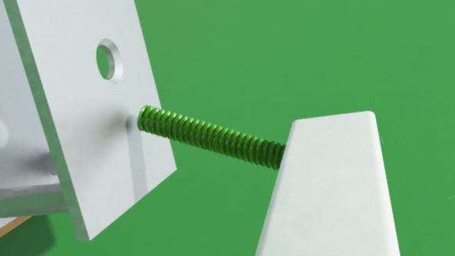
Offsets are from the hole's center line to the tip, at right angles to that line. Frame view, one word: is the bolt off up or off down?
down

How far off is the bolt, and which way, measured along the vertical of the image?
10.3 mm toward the bottom

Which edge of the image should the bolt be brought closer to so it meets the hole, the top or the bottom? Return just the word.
top

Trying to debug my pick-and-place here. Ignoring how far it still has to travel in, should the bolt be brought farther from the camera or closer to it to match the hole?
Closer

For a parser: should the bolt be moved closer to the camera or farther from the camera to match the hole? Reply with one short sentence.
It should be moved closer to the camera.

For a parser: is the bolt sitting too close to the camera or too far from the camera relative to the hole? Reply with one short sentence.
It is too far from the camera.

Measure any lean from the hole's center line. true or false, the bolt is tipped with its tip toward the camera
true

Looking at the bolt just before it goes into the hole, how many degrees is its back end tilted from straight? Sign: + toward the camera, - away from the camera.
-3°

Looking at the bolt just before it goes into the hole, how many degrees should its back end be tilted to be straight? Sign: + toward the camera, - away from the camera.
+3°

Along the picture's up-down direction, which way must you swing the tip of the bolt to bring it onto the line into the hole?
Downward
